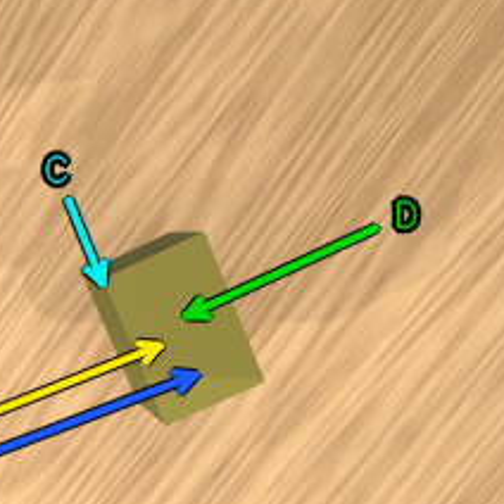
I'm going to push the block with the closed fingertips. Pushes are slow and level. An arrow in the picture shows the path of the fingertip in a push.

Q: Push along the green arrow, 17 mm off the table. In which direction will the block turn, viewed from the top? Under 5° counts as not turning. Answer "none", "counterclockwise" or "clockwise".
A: none
